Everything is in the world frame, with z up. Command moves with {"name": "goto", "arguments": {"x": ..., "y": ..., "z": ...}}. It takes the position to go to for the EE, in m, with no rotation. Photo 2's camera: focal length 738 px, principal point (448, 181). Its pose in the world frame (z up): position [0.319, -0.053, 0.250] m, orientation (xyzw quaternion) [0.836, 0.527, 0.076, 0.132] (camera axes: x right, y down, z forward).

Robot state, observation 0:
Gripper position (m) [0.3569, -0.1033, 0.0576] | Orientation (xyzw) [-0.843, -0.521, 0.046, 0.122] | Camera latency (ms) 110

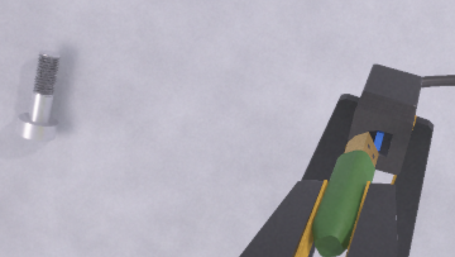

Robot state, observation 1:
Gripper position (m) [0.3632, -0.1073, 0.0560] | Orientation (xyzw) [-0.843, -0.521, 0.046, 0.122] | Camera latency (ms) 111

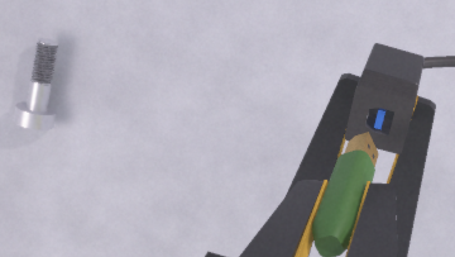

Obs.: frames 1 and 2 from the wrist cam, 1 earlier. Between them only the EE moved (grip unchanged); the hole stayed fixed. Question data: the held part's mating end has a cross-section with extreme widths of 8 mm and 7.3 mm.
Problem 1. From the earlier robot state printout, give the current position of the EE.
[0.3632, -0.1073, 0.0560]

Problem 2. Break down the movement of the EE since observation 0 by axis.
[0.0063, -0.0040, -0.0016]
